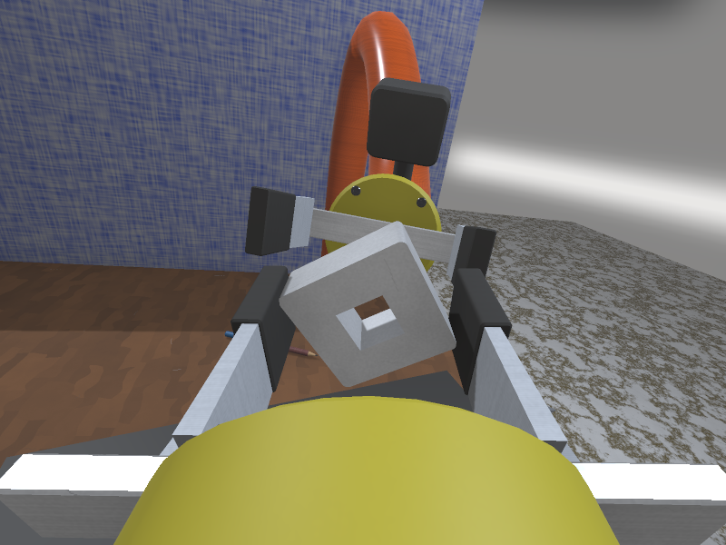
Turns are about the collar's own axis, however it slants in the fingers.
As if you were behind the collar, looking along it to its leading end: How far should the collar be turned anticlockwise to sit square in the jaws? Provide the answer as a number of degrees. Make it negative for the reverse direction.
-28

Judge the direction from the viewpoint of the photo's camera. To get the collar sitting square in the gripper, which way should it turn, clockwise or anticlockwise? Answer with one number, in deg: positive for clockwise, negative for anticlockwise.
28

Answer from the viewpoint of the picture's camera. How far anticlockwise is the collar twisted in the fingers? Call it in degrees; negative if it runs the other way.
28

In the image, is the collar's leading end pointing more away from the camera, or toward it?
Away
